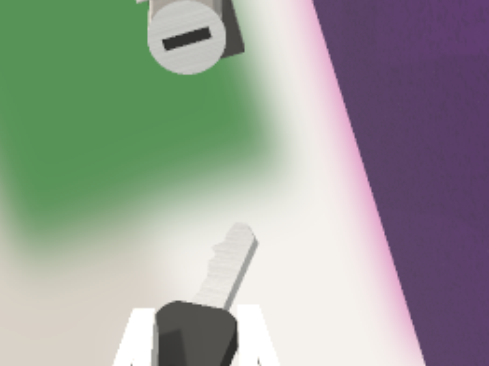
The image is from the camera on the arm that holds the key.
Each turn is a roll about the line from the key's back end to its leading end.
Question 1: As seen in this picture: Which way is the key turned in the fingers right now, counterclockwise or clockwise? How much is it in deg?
25.8° counterclockwise

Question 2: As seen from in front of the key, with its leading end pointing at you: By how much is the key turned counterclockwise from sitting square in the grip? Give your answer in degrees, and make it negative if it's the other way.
-25.8

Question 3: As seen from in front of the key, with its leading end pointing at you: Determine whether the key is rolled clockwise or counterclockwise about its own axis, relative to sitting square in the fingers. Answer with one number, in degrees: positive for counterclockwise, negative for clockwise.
-25.8

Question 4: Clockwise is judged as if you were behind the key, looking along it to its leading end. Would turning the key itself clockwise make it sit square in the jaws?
yes
